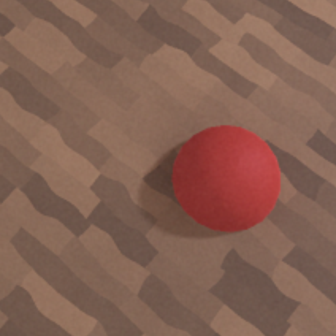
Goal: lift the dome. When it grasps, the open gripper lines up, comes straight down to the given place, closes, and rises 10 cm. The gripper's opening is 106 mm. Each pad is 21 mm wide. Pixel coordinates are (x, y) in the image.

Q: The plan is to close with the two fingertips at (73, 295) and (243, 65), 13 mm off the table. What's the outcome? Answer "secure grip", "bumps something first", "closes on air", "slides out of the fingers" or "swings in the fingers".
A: slides out of the fingers
